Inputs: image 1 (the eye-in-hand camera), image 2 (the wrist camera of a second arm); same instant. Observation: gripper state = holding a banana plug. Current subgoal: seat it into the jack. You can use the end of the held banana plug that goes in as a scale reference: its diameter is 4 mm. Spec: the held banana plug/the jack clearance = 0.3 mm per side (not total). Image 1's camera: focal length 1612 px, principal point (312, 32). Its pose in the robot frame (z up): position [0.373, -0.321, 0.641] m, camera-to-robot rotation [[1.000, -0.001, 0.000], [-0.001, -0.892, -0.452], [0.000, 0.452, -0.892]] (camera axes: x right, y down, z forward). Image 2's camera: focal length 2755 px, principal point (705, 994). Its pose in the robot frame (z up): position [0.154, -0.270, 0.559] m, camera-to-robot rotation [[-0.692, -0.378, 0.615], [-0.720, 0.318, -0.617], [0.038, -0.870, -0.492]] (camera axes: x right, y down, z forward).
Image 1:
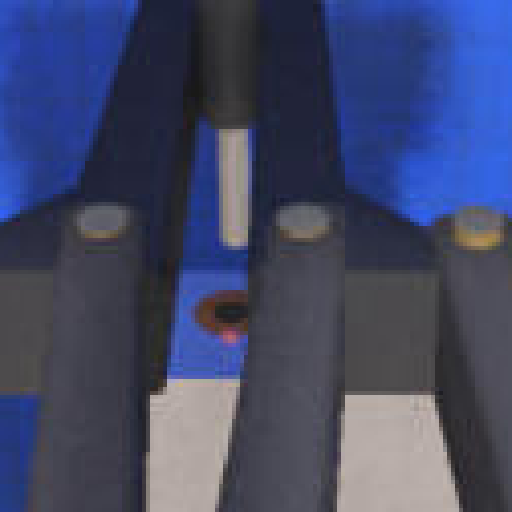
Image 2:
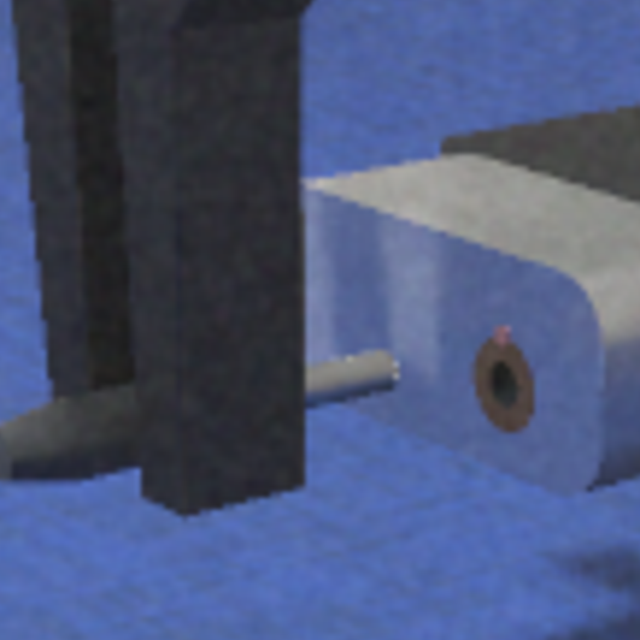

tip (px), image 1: (235, 240)
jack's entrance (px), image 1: (231, 312)
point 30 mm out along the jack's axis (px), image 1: (225, 110)
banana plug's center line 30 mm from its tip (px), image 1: (229, 23)
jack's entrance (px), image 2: (504, 384)
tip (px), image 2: (389, 369)
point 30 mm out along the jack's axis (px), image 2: (261, 443)
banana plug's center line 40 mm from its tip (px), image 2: (32, 448)
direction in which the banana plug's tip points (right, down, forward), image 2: [0.72, -0.31, 0.62]
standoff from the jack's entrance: 14 mm
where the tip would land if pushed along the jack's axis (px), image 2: (497, 344)
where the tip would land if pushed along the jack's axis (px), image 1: (238, 331)

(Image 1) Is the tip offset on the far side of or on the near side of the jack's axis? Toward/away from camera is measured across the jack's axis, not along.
near side

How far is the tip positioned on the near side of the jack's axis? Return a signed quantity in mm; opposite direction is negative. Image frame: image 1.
4
